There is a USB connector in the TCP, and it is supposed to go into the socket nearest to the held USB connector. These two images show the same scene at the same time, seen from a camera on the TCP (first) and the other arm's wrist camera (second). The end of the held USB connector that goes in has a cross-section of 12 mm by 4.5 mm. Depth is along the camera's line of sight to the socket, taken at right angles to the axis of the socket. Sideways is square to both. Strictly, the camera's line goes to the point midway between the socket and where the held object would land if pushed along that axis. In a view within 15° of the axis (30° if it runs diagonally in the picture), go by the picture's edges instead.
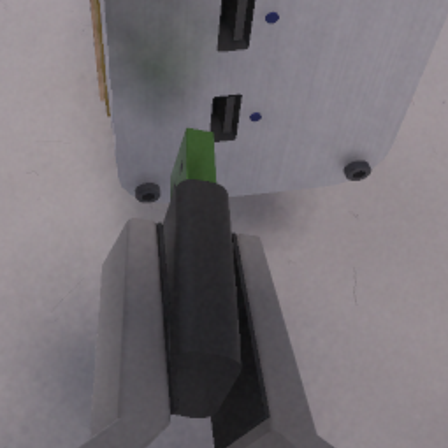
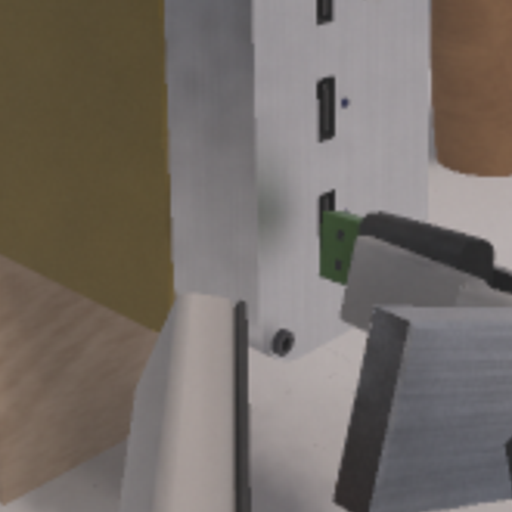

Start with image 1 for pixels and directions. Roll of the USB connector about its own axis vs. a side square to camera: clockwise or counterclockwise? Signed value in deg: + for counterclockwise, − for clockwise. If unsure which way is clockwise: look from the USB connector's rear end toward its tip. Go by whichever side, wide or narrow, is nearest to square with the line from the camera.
-14
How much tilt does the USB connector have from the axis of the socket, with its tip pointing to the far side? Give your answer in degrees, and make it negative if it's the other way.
+10
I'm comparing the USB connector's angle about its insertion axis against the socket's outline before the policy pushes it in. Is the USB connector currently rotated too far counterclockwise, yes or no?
No.
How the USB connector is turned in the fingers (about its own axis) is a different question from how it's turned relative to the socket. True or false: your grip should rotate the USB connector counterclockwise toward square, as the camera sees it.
False
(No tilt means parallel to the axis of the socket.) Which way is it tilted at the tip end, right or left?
right
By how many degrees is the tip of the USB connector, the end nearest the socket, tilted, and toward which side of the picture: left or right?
8° to the right
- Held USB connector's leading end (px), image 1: (191, 154)
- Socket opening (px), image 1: (224, 119)
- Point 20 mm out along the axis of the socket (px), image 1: (255, 222)
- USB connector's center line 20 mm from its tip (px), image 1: (193, 259)
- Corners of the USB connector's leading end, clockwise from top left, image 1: (186, 126), (214, 131), (196, 180), (170, 176)
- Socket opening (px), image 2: (327, 222)
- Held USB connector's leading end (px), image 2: (329, 243)
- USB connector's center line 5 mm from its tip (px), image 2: (346, 248)
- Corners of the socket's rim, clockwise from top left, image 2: (318, 195), (335, 188), (335, 249), (319, 257)
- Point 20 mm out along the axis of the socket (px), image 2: (411, 252)
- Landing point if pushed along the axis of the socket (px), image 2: (302, 233)
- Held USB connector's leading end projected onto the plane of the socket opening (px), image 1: (184, 123)
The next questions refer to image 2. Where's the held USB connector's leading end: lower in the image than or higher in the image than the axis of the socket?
Lower
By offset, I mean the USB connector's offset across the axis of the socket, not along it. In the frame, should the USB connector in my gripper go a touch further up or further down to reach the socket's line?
up
